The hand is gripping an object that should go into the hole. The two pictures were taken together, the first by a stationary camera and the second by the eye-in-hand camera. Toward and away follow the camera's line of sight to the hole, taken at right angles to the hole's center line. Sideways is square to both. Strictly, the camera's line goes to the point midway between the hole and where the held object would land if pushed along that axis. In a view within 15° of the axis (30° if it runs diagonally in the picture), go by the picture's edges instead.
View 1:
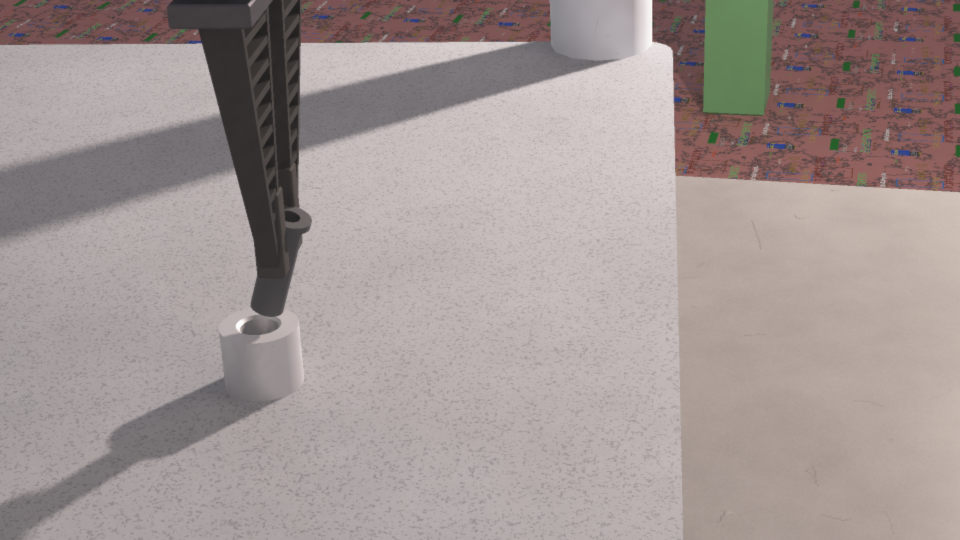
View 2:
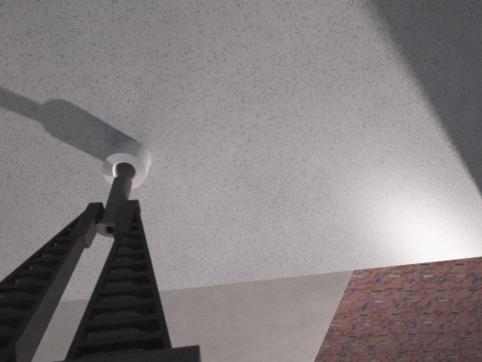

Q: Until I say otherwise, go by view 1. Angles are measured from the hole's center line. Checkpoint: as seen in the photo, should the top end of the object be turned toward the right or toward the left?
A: left

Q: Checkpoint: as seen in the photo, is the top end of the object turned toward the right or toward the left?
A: right

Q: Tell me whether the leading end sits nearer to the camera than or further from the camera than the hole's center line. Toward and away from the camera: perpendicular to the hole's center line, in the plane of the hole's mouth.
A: Nearer

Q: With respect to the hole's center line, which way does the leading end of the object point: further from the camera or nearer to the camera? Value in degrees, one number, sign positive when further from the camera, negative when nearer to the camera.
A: 7.1

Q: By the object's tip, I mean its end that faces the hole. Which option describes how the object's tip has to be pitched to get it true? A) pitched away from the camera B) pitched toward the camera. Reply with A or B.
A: B

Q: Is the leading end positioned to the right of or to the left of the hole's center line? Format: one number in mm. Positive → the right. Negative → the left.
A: 2.8
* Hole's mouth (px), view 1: (258, 324)
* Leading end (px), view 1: (266, 307)
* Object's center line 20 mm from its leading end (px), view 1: (281, 248)
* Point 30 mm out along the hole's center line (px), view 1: (248, 230)
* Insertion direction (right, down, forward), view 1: [0.04, 0.90, 0.43]
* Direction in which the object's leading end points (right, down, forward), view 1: [-0.26, 0.84, 0.48]
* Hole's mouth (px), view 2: (124, 172)
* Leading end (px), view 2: (123, 181)
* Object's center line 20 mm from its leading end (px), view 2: (114, 211)
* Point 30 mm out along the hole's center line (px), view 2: (109, 202)
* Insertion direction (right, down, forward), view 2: [-0.11, -0.50, 0.86]
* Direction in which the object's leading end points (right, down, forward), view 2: [-0.07, -0.74, 0.67]
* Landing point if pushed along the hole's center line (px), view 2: (125, 176)
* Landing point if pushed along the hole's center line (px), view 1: (268, 325)
